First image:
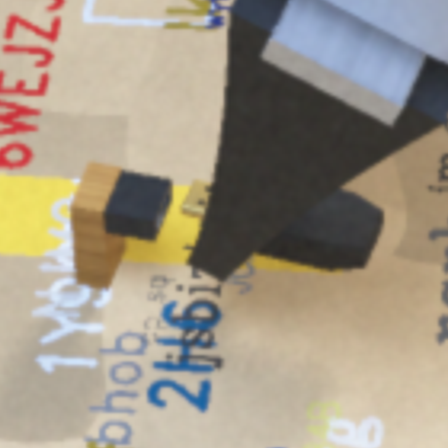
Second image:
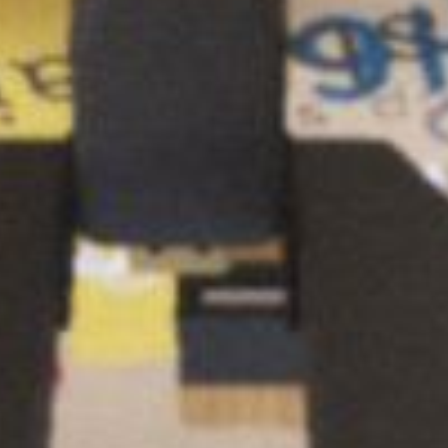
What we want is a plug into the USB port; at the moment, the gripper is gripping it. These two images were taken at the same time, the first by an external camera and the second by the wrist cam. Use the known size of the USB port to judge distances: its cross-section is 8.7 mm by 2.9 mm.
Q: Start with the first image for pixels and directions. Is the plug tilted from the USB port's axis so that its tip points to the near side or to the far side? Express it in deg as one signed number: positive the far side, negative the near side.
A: 3

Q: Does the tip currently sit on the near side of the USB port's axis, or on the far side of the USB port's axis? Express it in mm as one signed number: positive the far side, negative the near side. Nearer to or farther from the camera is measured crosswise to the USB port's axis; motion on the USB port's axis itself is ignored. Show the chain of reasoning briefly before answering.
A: The first image: tip at (187, 196), USB port at (163, 210)
The second image: tip at (179, 262), USB port at (245, 289)
Let g be the gap along the axis, d the offset away from the first image's camera, and s the offset downward in the first image
s ≈ -3.3 mm
In the first image it looks 3.8 mm out along the axis: 0.97 g + 0.23 d = 3.8
In the second image it looks -5.0 mm across the axis (right is positive): -0.63 d + 0.78 s = -5.0
Solving: g = 3.0 mm, d = 3.9 mm
Answer: 3.9

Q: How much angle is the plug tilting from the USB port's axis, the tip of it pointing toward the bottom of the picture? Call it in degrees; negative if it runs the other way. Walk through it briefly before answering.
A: Tip at (187, 196)
30 mm back along its center line: (343, 232)
If it were straight, that would be at (346, 225)
The difference has a component of 6.8 px toward the bottom of the picture
At about 5.56 px/mm, that's 6.8 / 5.56 = 1.2 mm
Its back end leans asin(1.2 / 30) = 2° that way, so its tip points toward the top of the picture
Answer: -2

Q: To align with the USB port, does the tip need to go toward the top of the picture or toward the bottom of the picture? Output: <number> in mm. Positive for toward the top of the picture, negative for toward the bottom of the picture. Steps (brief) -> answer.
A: Tip at (187, 196), USB port at (163, 210)
Gap along the axis ≈ 3.0 mm
Pushed straight in, it lands at (171, 193)
Its miss has a component of 18.2 px toward the top of the picture
Scale that way ≈ 5.51 px/mm
Offset = 18.2 / 5.51 = 3.3 mm
Answer: -3.3

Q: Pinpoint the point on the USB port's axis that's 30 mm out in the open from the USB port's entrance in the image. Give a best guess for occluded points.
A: (323, 240)

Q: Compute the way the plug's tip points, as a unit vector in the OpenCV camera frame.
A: [-0.94, -0.24, 0.26]

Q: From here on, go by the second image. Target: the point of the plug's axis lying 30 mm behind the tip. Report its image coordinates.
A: (179, 17)

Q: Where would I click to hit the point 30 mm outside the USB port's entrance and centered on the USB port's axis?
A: (226, 47)

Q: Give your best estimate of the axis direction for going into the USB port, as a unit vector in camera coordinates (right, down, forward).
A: [0.06, 0.69, 0.72]

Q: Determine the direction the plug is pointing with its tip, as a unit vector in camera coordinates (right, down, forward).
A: [0.00, 0.69, 0.73]

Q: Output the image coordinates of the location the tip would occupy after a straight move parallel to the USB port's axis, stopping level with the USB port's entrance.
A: (181, 284)
